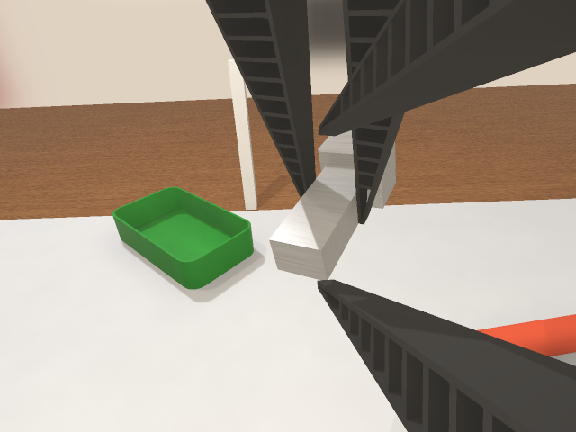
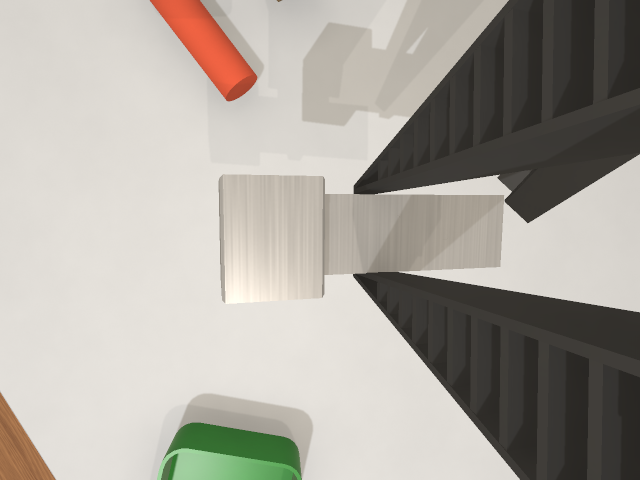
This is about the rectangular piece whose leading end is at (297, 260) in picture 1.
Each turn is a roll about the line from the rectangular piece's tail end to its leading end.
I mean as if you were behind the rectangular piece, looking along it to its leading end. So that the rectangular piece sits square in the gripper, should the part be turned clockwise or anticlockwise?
Anticlockwise
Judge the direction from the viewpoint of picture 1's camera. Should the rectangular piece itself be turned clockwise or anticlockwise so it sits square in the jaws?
Clockwise
